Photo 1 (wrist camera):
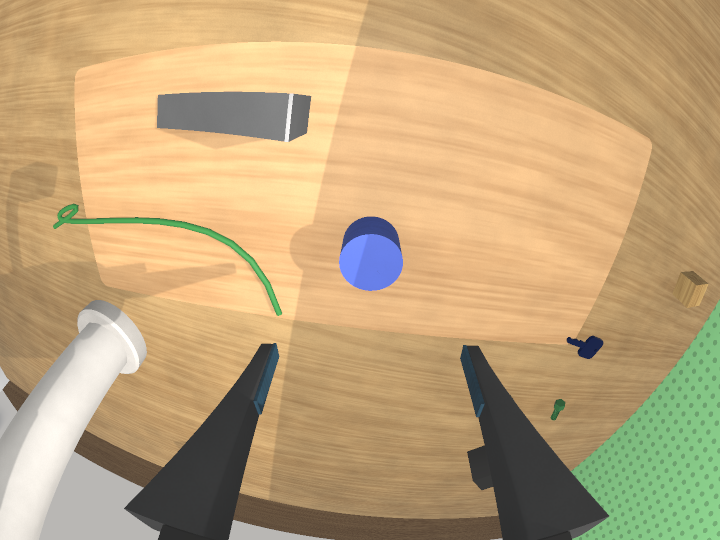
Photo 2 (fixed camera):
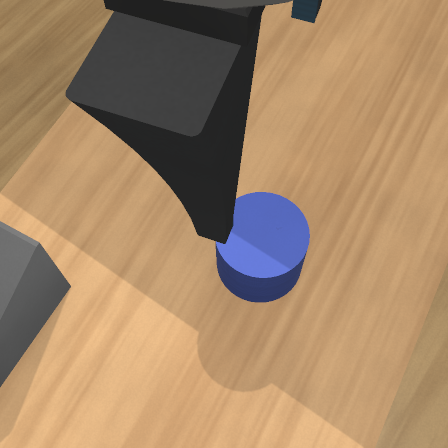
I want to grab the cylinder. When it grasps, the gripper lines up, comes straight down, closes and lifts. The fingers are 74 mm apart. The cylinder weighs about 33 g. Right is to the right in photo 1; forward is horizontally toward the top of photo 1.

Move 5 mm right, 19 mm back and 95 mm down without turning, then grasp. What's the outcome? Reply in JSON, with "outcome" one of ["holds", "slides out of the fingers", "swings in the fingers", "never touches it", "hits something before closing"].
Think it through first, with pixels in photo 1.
Open fingertips: [322, 274] and [432, 275]
Their height above the table: 17 mm
Way in: clear.
The fingers overlap it by 14 mm from their tips.
They meet a corner or a slope.
That's too steep for friction to hold.
Answer: {"outcome": "slides out of the fingers"}

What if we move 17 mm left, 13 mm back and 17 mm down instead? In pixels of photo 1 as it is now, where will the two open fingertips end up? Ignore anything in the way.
[256, 342] and [412, 346]

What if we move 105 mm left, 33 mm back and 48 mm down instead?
[156, 324] and [254, 332]

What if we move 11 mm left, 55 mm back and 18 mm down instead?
[281, 397] and [414, 400]

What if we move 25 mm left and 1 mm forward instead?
[221, 343] and [399, 351]

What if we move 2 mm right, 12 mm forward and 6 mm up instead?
[273, 337] and [475, 339]

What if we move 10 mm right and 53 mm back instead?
[313, 425] and [457, 424]

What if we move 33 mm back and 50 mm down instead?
[306, 332] and [432, 333]

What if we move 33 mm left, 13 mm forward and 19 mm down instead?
[214, 294] and [379, 297]
